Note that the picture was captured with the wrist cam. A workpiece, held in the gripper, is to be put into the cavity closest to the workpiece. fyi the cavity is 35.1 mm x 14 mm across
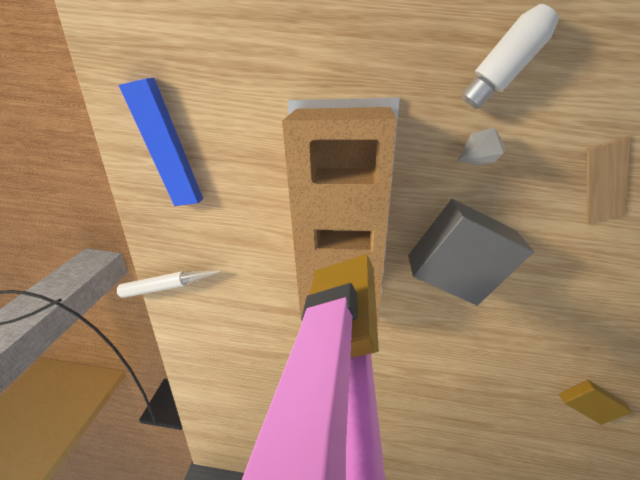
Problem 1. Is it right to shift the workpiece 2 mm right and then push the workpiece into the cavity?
Not yet. That move goes the wrong way. Turn the workpiece 24.1° clockwise, as seen from its rear end. Shift the workpiece 2 mm left. Then guide it straight in.
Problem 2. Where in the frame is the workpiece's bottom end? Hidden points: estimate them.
(343, 268)
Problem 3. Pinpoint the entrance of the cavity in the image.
(343, 241)
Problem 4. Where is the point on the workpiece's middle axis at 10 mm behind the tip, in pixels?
(342, 279)
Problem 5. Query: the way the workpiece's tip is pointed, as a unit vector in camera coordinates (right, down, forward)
[0.11, -0.52, 0.85]
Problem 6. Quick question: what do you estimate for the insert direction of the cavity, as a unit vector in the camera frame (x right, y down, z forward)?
[0.12, -0.52, 0.85]
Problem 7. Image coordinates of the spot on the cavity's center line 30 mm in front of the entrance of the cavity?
(340, 269)
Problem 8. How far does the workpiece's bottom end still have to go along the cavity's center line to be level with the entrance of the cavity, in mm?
29 mm
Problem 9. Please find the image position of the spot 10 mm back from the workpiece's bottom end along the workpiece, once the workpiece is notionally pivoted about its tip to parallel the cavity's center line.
(342, 279)
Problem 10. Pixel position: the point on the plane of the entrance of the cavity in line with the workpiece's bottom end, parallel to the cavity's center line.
(346, 241)
